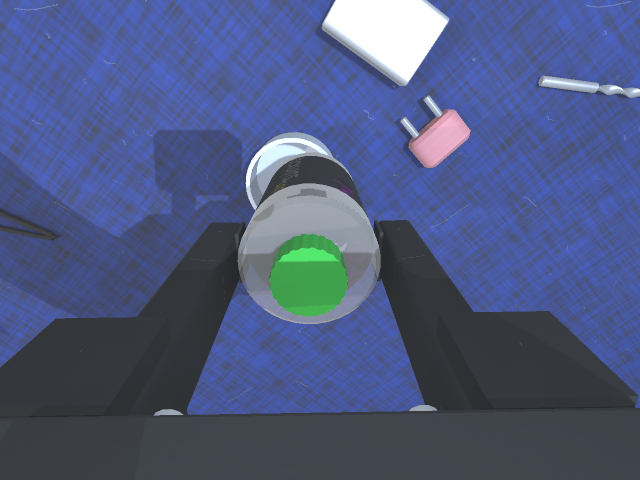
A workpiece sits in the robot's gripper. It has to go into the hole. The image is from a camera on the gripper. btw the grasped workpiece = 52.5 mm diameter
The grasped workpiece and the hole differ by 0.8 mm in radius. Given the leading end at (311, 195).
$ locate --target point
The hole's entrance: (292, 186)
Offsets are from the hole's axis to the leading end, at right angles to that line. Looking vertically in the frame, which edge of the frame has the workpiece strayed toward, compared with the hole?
The bottom edge

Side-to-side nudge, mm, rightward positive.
-12.2 mm
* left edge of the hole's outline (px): (250, 186)
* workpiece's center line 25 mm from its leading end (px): (311, 207)
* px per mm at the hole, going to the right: 1.6
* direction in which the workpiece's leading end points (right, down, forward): [-0.01, -0.38, 0.92]

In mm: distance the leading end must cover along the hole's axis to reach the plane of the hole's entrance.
Unclear when looking along the axis: probably 0 to 22 mm. A side view would help.
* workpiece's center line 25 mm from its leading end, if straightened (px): (311, 207)
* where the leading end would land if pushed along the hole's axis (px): (312, 190)
